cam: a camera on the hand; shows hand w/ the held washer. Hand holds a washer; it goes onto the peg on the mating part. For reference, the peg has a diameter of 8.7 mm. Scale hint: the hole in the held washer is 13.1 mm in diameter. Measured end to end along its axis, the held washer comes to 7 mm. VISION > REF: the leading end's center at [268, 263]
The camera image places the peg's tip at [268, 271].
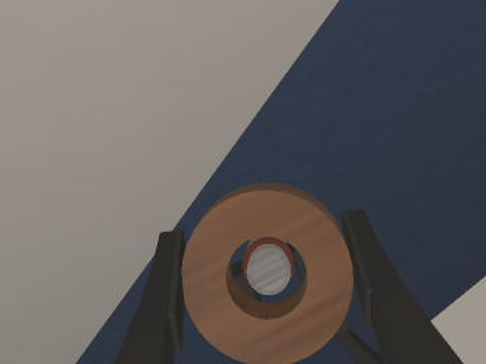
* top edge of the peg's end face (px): [268, 253]
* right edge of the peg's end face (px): [286, 271]
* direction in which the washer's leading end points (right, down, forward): [0.05, 0.06, 1.00]

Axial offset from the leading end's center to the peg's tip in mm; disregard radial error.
Hard to tell from nearly end-on: about 13 to 27 mm. A side view would settle it.
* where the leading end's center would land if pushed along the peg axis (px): [268, 256]
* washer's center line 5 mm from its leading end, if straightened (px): [268, 266]

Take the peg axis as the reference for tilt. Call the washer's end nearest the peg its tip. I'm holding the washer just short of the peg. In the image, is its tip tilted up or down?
Up

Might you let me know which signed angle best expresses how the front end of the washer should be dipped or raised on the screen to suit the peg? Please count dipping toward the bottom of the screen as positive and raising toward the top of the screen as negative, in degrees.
+13°

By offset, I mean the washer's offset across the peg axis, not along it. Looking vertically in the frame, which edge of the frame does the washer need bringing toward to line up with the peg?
The bottom edge
